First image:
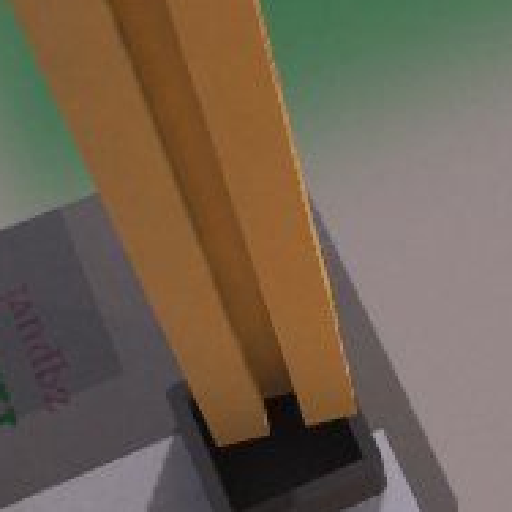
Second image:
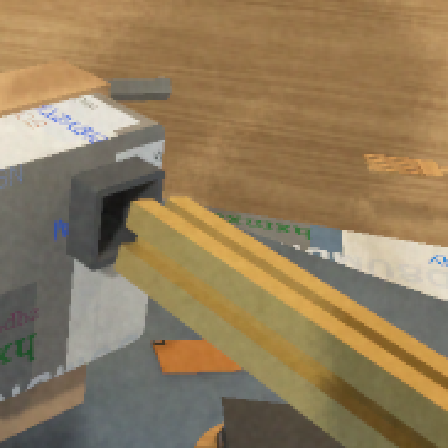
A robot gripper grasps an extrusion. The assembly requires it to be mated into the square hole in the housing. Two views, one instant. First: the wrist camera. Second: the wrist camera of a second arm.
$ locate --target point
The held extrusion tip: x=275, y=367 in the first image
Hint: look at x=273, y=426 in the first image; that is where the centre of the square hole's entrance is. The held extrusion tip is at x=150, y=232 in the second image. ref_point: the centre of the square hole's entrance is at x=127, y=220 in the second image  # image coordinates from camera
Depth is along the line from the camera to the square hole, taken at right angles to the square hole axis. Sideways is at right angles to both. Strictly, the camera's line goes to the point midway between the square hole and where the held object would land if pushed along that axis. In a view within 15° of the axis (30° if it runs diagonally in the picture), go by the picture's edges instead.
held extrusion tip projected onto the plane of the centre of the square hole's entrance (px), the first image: x=285, y=399
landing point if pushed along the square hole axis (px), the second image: x=120, y=213
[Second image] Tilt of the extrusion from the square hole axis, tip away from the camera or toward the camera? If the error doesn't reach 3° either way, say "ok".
ok
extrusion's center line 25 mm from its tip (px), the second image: x=217, y=279
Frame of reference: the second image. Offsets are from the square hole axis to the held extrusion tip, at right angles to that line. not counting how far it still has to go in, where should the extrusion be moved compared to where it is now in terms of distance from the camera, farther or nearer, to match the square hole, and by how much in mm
farther, 5 mm
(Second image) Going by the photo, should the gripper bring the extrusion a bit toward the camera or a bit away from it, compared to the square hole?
A bit away from the camera, 5 mm.
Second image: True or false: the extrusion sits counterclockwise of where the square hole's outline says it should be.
False.
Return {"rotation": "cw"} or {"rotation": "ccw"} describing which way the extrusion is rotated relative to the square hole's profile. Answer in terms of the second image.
{"rotation": "cw"}
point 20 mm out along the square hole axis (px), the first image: x=255, y=374
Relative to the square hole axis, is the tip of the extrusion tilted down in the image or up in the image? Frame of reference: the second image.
up
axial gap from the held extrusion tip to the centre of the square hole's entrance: 12 mm
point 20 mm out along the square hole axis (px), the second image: x=179, y=253
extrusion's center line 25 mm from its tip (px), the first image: x=247, y=286
